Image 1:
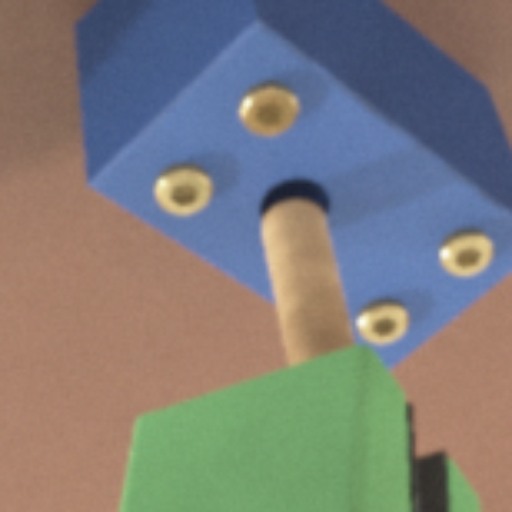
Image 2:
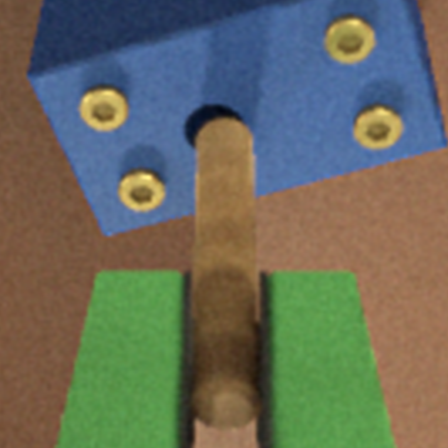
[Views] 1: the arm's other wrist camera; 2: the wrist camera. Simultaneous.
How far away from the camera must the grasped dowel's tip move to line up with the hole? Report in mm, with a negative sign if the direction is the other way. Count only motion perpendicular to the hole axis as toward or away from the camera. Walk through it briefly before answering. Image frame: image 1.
Image 1: leading end at (292, 220), hole at (295, 206)
Image 2: leading end at (225, 137), hole at (214, 130)
Let g be the gap along the axis, d the offset away from image 1's camera, and s the offset to the right in image 1
s ≈ -0.4 mm
In image 1 it looks 1.0 mm out along the axis: 0.63 g + 0.77 d = 1.0
In image 2 it looks 1.0 mm across the axis (right is positive): 0.96 d + 0.28 s = 1.0
Solving: g = 0.2 mm, d = 1.2 mm
Answer: -1.2

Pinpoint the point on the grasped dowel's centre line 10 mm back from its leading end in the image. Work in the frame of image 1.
(311, 305)

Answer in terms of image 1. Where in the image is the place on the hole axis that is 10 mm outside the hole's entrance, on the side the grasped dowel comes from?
(314, 290)

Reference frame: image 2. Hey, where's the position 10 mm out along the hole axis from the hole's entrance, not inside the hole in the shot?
(213, 196)

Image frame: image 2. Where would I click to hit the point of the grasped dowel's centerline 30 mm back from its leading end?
(225, 369)

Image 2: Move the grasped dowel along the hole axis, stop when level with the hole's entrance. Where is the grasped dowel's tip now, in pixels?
(225, 136)

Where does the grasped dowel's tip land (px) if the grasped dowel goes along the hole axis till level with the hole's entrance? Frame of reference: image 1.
(292, 218)
